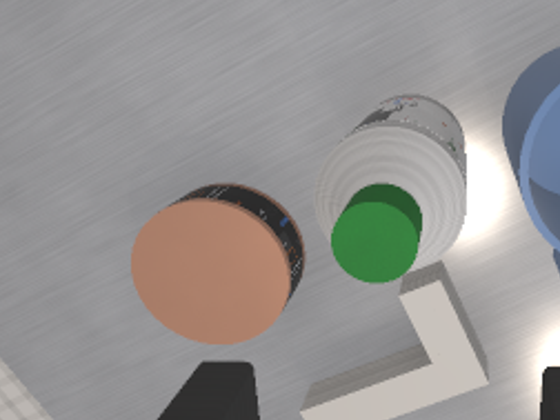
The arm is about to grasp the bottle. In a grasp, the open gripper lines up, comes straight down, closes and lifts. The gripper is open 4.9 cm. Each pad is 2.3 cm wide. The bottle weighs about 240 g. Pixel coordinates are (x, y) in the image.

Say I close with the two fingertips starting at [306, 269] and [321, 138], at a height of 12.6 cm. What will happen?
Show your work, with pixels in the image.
Way in: clear.
The fingers overlap it by 2.1 cm from their tips.
They meet a corner or a slope.
That's too steep for friction to hold.
Answer: It slips out as the fingers close.
